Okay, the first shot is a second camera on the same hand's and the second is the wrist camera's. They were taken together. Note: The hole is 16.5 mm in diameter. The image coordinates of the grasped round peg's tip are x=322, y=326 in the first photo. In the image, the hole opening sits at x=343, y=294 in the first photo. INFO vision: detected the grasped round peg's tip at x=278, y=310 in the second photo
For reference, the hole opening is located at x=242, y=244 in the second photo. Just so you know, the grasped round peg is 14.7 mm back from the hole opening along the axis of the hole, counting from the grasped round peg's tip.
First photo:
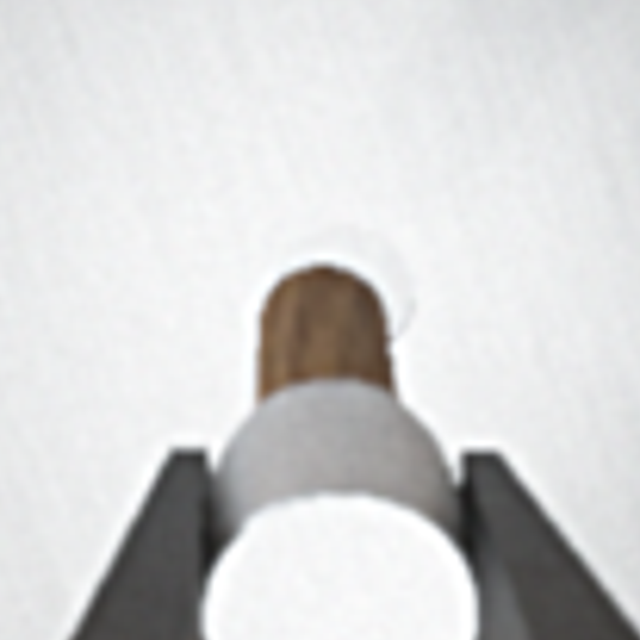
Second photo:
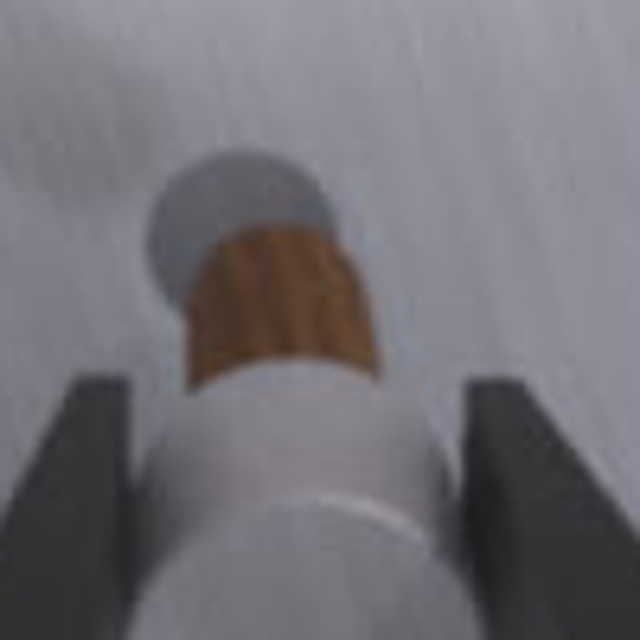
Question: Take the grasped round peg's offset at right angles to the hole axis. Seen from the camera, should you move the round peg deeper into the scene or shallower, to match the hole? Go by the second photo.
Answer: Shallower
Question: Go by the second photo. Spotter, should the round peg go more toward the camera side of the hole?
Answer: Yes
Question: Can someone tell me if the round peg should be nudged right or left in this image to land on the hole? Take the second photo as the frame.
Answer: It should be nudged left.
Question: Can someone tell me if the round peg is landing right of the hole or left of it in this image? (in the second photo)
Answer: It's landing right of it.
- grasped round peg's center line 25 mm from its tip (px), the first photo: x=327, y=412
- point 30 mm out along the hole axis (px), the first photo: x=352, y=383
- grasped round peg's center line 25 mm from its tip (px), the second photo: x=286, y=415
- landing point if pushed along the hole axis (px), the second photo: x=274, y=255
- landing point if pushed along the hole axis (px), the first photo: x=319, y=285
